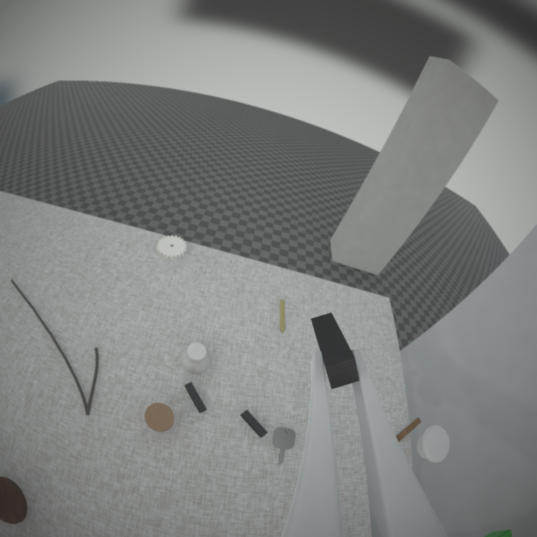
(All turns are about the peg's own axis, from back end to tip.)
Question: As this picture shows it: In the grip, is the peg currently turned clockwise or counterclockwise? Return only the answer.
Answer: counterclockwise
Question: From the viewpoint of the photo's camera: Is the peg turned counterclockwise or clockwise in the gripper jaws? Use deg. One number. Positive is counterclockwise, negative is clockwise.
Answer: 17
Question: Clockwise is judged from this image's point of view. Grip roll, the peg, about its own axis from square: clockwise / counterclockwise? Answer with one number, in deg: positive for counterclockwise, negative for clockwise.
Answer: 17
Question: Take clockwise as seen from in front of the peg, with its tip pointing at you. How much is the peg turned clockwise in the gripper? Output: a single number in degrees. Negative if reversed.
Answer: 17
